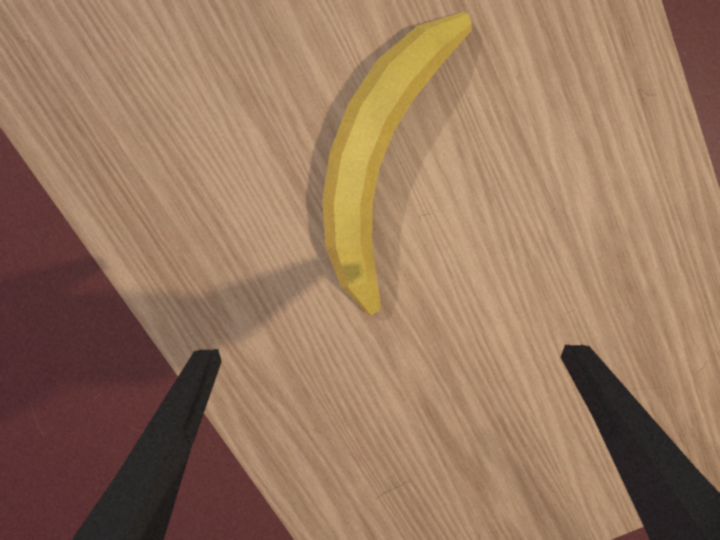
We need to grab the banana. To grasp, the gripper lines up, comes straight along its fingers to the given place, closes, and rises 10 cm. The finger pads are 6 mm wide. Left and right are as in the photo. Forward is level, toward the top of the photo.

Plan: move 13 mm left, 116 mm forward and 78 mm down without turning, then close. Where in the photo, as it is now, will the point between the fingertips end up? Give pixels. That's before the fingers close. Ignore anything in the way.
[349, 16]

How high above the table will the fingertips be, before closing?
38 mm

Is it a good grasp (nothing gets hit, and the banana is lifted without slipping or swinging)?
No.
